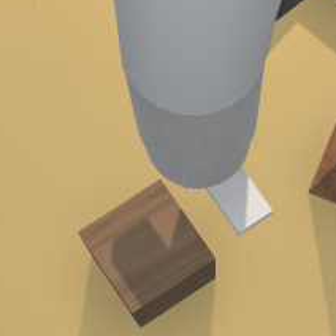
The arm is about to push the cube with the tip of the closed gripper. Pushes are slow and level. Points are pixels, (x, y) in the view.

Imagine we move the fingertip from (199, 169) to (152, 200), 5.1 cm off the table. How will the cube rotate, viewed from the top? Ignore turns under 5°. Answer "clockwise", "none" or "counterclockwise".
counterclockwise

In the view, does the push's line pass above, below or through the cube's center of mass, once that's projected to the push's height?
Above it

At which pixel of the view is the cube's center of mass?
(150, 256)

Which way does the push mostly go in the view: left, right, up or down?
left
